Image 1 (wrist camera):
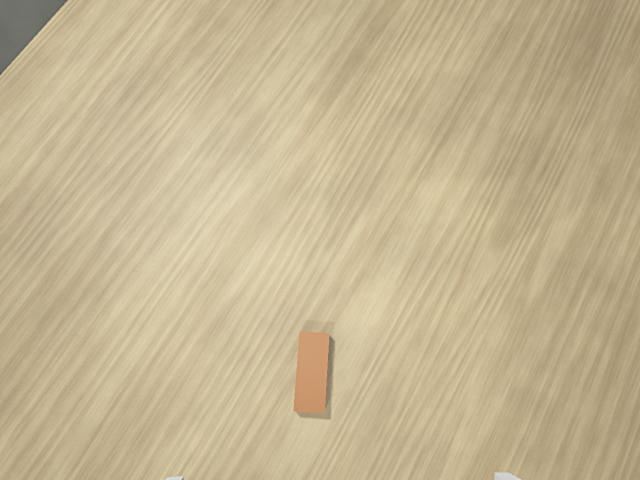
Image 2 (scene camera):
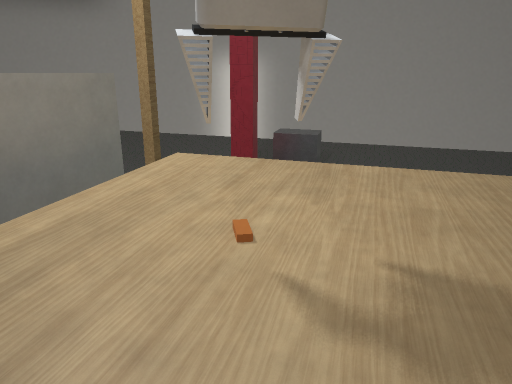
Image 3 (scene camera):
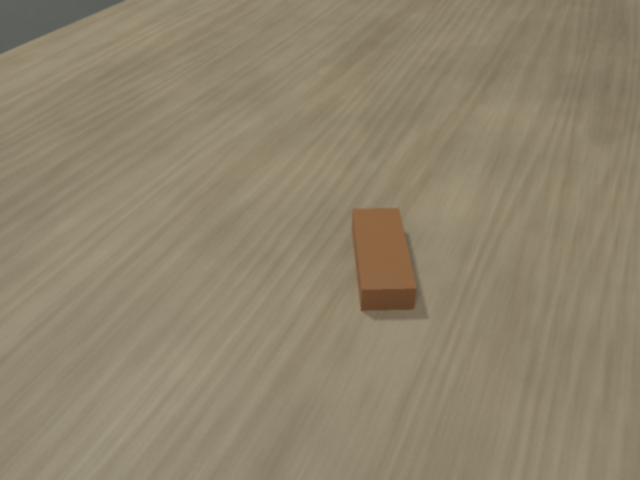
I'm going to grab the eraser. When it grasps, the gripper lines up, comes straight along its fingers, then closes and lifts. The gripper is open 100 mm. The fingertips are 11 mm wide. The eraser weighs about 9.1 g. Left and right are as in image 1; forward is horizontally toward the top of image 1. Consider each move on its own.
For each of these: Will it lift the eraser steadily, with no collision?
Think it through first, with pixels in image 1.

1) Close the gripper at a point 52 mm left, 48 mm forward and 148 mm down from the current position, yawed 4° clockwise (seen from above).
Open fingertips: (174, 339) and (320, 348)
Their height above the table: 4 mm
Way in: a finger hits the eraser at (320, 360).
Answer: No

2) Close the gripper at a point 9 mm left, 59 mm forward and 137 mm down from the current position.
Open fingertips: (235, 326) and (385, 325)
Their height above the table: 15 mm
Way in: clear.
Between the pads: nothing. They close 3 mm short of it.
Answer: No

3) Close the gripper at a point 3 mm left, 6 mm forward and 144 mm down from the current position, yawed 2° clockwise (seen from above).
Open fingertips: (242, 408) and (396, 412)
Their height above the table: 8 mm
Way in: clear.
The fingers overlap it by 3 mm from their tips.
Width at the pads: 20 mm
Once gripped, the pads press on it head-on.
Weight: about 9.1 g
Center of mass: (311, 371)
The pads can hold that.
Answer: Yes

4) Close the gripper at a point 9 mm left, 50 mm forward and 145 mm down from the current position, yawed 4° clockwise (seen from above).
Open fingertips: (237, 335) and (384, 345)
Their height above the table: 7 mm
Way in: clear.
The fingers overlap it by 6 mm from their tips.
Width at the pads: 20 mm
Once gripped, the pads press on it head-on.
Weight: about 9.1 g
Center of mass: (311, 371)
The pads can hold that.
Answer: Yes

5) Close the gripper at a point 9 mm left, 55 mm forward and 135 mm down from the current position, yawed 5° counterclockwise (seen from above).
Open fingertips: (235, 340) and (386, 326)
Their height above the table: 17 mm
Way in: clear.
Between the pads: nothing. They close 4 mm short of it.
Answer: No

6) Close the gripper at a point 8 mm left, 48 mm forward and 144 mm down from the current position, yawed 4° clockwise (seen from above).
Open fingertips: (238, 339) and (386, 348)
Their height above the table: 8 mm
Way in: clear.
The fingers overlap it by 4 mm from their tips.
Width at the pads: 19 mm
Once gripped, the pads press on it head-on.
Weight: about 9.1 g
Center of mass: (311, 371)
The pads can hold that.
Answer: Yes

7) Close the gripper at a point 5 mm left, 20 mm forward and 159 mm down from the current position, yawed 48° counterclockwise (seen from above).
Open fingertips: (267, 444) and (363, 330)
Their height above the table: -7 mm
Way in: a finger hits the table at (372, 336).
Answer: No

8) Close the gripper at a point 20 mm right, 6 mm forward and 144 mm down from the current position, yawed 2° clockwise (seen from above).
Open fingertips: (278, 407) and (431, 411)
Their height above the table: 8 mm
Way in: clear.
The fingers overlap it by 3 mm from their tips.
They only catch its edge, so the first finger pushes it aside.
Answer: No
